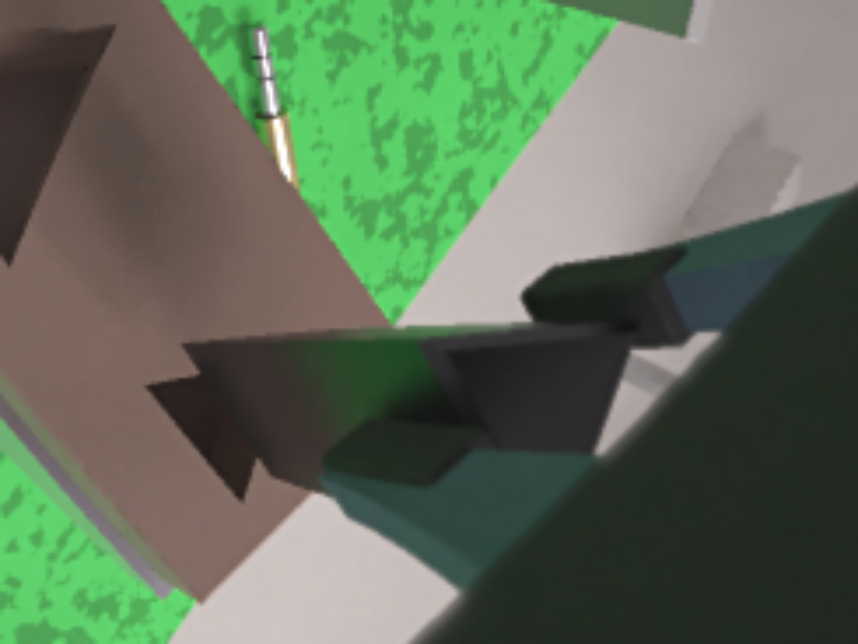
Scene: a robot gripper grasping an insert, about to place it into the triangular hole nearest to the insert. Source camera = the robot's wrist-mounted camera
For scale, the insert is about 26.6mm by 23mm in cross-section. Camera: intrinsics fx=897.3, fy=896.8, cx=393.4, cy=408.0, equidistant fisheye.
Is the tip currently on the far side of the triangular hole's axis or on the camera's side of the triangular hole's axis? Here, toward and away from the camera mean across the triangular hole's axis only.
far side

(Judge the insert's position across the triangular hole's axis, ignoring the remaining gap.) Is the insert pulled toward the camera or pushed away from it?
pushed

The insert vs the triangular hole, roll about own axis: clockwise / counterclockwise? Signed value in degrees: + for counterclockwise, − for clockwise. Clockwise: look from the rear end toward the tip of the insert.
-4

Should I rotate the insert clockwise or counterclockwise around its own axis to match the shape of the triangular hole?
counterclockwise

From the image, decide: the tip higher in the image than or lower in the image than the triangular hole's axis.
higher

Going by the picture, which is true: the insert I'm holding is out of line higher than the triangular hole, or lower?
higher

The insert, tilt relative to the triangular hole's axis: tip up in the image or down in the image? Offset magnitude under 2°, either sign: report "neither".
up

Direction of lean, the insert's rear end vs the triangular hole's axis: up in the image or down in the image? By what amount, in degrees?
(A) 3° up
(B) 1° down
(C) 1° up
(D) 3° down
D

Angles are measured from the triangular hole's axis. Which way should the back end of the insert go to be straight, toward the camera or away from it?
Away from the camera, by 2°.

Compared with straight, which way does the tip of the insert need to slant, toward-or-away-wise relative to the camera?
Toward the camera
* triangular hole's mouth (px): (226, 416)
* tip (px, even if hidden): (260, 383)
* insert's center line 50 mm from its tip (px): (420, 398)
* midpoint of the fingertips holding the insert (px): (464, 382)
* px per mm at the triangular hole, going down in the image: 5.9
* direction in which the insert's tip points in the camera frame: [-0.49, -0.06, 0.87]
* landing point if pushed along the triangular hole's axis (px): (238, 383)
